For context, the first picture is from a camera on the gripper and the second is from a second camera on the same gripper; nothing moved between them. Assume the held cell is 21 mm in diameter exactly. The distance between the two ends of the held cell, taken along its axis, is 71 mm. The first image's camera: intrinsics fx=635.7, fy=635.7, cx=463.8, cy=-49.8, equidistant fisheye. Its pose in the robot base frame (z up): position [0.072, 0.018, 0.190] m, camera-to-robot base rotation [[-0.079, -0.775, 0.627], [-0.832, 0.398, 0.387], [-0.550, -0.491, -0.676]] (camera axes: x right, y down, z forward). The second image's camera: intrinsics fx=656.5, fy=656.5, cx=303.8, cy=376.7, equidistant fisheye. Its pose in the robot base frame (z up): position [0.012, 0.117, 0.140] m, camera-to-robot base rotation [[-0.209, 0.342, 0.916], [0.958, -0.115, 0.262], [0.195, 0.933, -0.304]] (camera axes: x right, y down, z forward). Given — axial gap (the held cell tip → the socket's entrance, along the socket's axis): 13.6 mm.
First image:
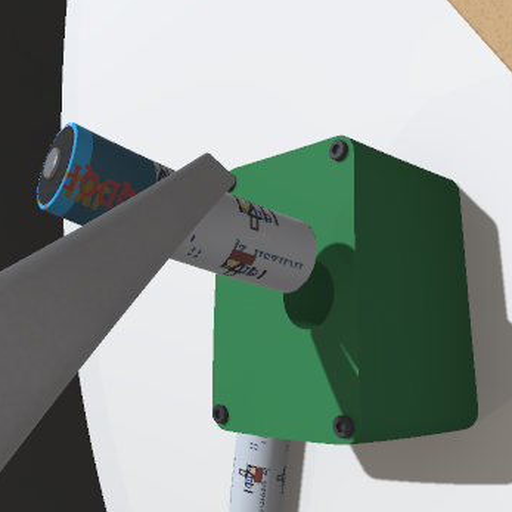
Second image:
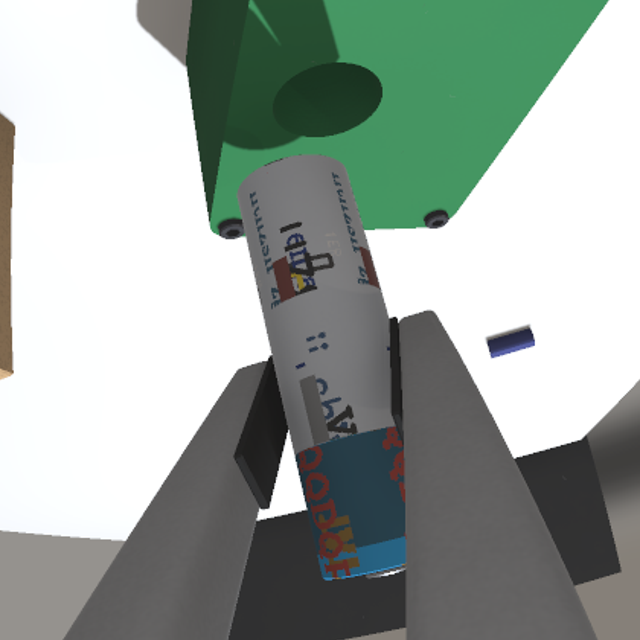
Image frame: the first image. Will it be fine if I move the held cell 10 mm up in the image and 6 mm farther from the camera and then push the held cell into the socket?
No. That move goes the wrong way. Tilt the held cell's tail end 3 degrees down in the image and 4 degrees closer to the camera, pivoting on its leading end. Shift the held cell 10 mm down in the image and 6 mm farther from the camera. Then push it straight in.
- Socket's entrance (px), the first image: (307, 294)
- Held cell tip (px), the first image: (292, 256)
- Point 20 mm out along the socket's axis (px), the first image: (254, 284)
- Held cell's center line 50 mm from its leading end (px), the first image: (130, 198)
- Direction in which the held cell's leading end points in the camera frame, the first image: [0.59, 0.53, 0.61]
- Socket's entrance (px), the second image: (328, 102)
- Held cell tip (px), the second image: (292, 184)
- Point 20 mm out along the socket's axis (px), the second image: (352, 184)
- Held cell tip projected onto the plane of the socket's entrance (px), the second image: (279, 130)
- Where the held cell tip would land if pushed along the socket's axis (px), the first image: (327, 264)
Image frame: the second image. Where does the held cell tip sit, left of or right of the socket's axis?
Left
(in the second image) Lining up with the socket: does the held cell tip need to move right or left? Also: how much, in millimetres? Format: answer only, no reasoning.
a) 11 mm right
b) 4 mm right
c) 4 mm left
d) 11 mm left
a
